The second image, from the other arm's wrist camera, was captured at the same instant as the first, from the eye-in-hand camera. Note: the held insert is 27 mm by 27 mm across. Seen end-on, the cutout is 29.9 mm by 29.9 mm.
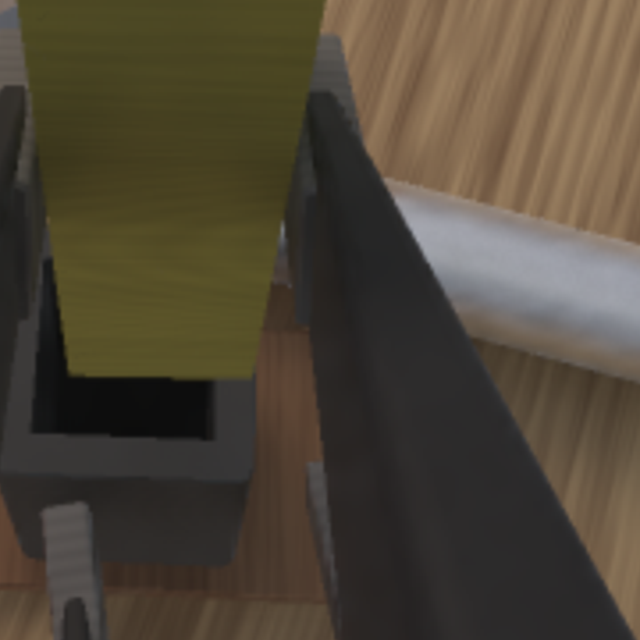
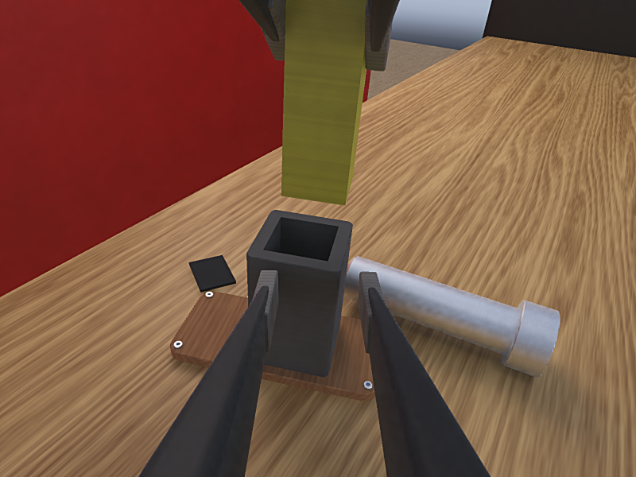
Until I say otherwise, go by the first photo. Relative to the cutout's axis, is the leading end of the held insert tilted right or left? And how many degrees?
0°
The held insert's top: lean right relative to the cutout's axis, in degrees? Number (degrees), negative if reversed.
0
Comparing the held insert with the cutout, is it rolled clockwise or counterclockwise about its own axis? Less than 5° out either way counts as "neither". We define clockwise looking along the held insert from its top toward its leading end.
neither
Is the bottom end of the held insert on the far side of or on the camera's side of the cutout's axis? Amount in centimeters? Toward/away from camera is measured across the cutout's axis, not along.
0.02 cm to the camera's side
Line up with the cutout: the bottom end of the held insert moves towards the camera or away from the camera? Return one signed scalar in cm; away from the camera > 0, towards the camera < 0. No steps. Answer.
0.02
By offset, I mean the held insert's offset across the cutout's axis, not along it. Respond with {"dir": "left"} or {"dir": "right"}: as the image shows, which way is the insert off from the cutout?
{"dir": "right"}
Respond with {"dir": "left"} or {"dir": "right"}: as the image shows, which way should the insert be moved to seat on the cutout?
{"dir": "left"}
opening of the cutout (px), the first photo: (126, 345)
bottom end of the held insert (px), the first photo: (161, 289)
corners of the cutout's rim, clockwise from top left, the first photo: (43, 257), (217, 263), (214, 440), (30, 433)
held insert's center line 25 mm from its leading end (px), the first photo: (163, 227)
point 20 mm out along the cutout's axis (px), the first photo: (124, 306)
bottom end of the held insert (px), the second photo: (318, 186)
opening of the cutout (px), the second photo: (302, 237)
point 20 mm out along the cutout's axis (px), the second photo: (304, 200)
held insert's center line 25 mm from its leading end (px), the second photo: (323, 131)
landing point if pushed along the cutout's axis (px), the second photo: (314, 239)
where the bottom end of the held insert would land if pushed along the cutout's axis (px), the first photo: (161, 346)
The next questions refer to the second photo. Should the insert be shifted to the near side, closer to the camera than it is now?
No
